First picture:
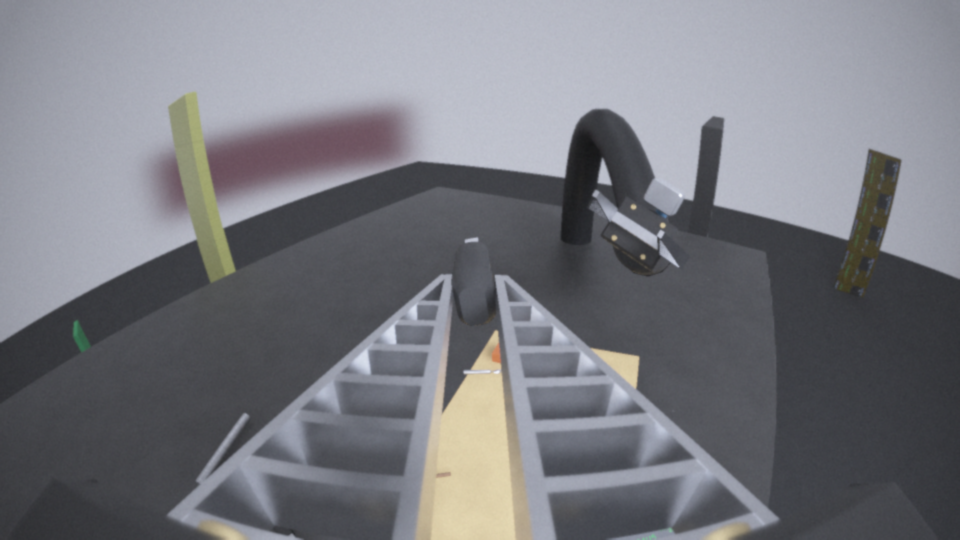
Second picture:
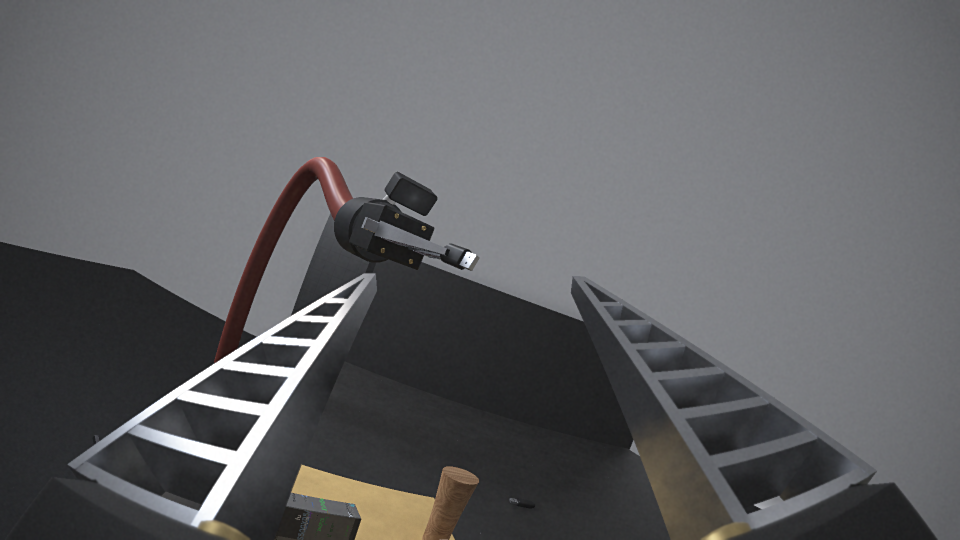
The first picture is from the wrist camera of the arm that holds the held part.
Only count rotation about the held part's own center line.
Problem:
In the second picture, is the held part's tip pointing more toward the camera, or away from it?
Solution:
Toward
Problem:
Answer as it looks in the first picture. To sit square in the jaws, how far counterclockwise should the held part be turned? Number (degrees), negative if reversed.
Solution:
-11
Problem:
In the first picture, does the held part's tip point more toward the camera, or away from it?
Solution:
Away
